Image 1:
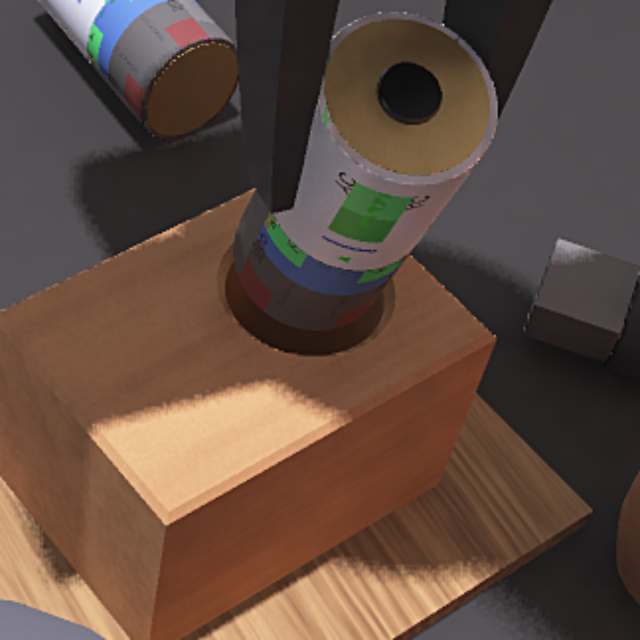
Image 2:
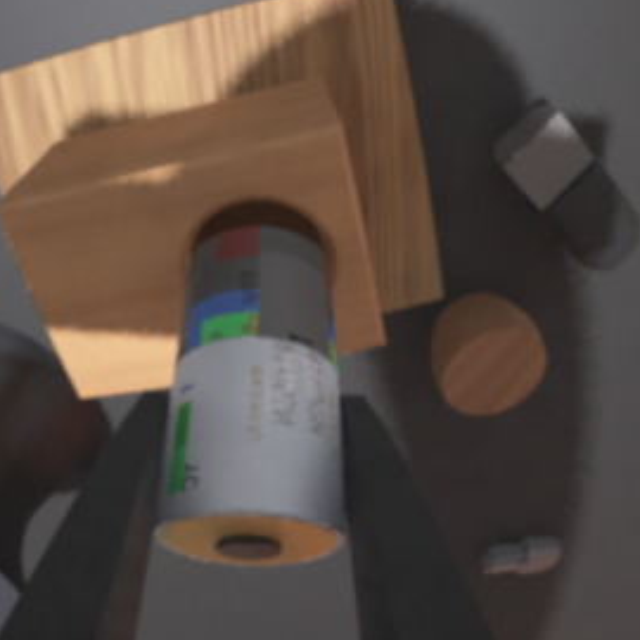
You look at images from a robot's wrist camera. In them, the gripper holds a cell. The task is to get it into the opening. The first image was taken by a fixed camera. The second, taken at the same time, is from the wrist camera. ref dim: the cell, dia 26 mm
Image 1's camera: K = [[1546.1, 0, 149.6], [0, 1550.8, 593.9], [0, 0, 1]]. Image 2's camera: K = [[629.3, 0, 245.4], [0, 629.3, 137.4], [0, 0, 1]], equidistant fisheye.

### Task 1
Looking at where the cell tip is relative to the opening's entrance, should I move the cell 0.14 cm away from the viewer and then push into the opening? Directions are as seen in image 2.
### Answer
Not yet. Swing the cell's rear end 18.5 degrees toward the viewer, pivoting on its tip. Then make that move, and slide it straight in.
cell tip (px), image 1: (308, 258)
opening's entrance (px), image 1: (306, 286)
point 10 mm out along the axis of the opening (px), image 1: (316, 244)
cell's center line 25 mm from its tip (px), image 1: (353, 185)
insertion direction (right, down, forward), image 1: [-0.07, 0.52, 0.85]
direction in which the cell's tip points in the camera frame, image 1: [-0.17, 0.23, 0.96]
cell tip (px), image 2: (259, 275)
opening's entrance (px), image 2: (258, 268)
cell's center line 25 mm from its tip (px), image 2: (255, 393)
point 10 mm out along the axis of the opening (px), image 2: (258, 295)
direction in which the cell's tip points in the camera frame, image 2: [0.04, -0.59, 0.81]
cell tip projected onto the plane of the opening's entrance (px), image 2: (259, 261)
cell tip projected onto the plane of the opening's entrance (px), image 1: (303, 280)
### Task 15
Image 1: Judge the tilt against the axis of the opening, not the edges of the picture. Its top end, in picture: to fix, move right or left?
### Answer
left
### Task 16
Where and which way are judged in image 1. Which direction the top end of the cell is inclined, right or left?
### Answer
It is inclined to the right.
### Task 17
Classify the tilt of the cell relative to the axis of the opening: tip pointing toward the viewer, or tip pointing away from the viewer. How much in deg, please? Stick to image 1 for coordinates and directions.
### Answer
away, 16.1 degrees
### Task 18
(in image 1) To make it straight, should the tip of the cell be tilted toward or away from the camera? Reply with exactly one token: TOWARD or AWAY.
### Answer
TOWARD
